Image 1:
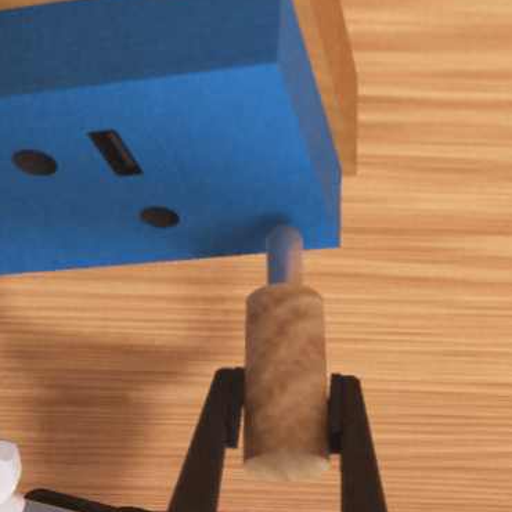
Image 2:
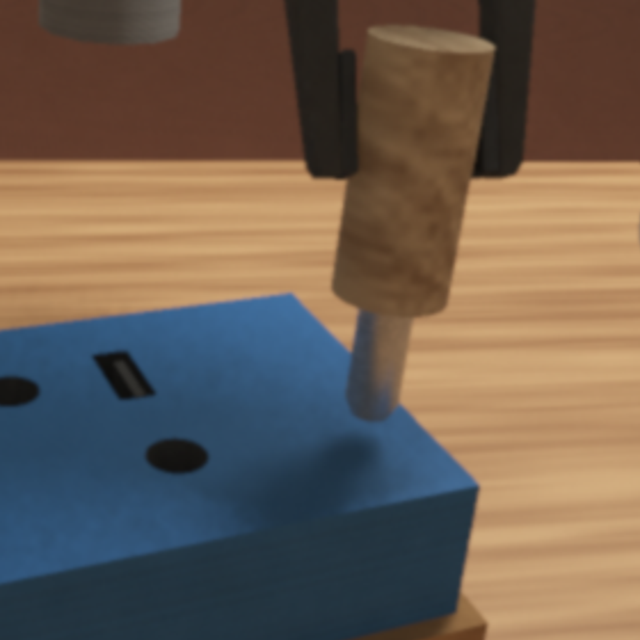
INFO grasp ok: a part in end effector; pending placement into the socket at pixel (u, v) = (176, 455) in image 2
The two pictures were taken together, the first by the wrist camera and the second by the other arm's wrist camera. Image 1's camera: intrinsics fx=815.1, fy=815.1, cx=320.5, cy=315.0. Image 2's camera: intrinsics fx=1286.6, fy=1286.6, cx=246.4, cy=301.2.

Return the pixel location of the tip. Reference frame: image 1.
(284, 231)
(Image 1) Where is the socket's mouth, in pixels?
(159, 217)
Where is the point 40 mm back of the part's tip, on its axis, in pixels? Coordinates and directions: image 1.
(286, 425)
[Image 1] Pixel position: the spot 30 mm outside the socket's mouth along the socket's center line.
(141, 358)
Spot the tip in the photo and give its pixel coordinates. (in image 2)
(369, 413)
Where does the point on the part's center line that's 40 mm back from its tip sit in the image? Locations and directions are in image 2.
(420, 103)
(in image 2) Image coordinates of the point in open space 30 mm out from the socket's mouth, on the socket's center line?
(190, 231)
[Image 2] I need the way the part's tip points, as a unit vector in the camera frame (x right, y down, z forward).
[-0.11, 0.92, 0.37]
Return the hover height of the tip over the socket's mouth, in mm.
3.7 mm
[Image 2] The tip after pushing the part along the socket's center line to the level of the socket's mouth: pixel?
(366, 437)
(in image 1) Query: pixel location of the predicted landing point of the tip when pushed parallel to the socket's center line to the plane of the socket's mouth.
(285, 215)
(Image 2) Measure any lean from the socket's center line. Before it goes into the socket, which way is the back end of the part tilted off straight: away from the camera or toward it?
The back end is tilted 4.9° away from the camera.
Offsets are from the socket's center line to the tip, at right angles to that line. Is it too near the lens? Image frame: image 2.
No
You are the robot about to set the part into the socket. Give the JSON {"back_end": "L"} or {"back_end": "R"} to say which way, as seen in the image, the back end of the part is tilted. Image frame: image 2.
{"back_end": "R"}
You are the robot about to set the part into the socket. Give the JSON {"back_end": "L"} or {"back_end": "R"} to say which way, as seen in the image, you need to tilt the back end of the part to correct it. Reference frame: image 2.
{"back_end": "L"}
